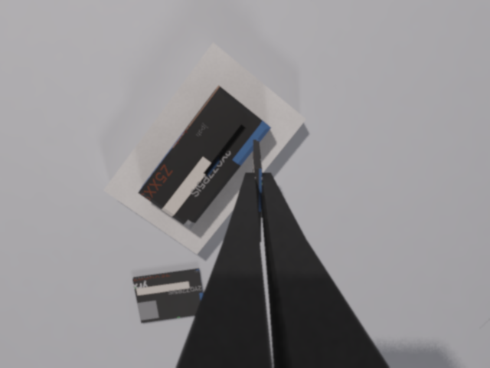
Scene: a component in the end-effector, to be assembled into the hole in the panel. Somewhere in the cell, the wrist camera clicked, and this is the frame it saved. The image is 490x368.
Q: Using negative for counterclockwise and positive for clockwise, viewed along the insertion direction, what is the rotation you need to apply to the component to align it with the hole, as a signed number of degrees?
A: +39°
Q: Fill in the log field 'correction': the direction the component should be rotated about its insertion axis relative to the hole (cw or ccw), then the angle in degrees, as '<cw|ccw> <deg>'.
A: cw 39
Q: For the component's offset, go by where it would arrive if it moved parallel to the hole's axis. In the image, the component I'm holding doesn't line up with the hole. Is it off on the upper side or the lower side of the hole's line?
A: lower
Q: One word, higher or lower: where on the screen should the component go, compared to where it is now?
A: higher
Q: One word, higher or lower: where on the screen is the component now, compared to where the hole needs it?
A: lower
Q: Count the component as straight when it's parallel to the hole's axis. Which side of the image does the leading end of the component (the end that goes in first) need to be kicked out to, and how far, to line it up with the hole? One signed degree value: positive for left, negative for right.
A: 4°
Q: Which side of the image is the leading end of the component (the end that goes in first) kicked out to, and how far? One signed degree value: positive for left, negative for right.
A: -4°
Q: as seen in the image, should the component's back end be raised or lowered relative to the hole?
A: it should be raised.
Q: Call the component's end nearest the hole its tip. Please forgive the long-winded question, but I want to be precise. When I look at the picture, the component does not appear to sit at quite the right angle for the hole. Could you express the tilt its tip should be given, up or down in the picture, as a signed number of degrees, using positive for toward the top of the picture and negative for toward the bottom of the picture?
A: -6°
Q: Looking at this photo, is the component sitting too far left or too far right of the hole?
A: It's sitting too far right.
